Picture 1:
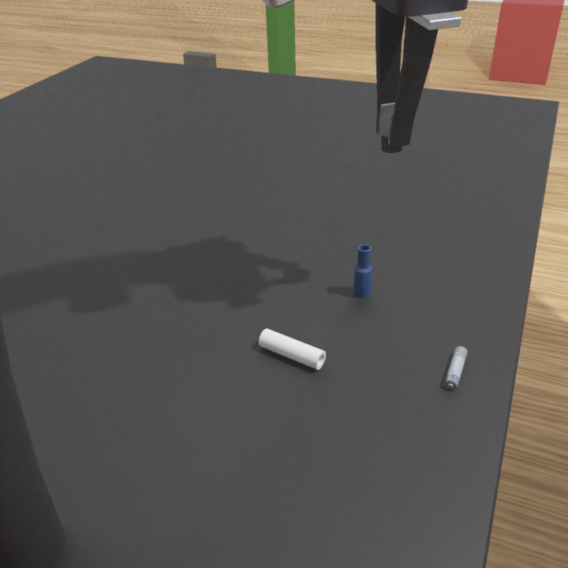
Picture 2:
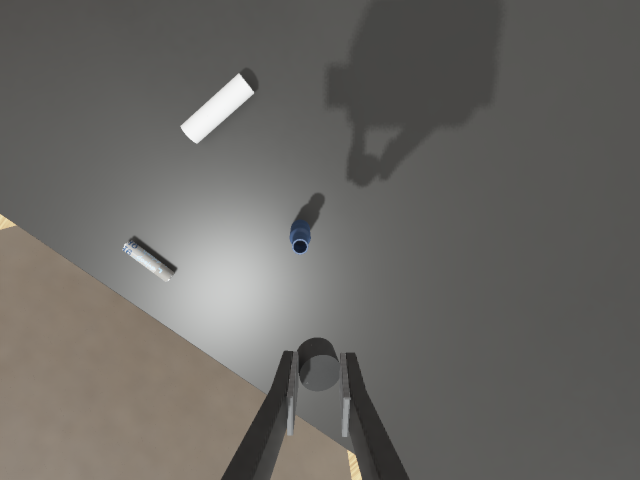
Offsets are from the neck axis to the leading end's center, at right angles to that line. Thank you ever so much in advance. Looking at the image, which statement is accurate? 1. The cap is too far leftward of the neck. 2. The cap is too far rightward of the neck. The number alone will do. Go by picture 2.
2
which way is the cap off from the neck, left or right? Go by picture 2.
right
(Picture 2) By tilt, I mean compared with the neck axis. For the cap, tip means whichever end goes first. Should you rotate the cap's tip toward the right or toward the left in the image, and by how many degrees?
Toward the right, 7°
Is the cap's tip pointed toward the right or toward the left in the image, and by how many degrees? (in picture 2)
Toward the left, 7°
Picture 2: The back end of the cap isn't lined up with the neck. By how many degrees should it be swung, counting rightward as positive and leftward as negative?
-7°
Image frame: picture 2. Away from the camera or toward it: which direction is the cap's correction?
Toward the camera.
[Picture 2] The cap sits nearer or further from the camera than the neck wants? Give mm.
Further, 24.9 mm.
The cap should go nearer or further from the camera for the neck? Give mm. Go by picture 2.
Nearer, 24.9 mm.
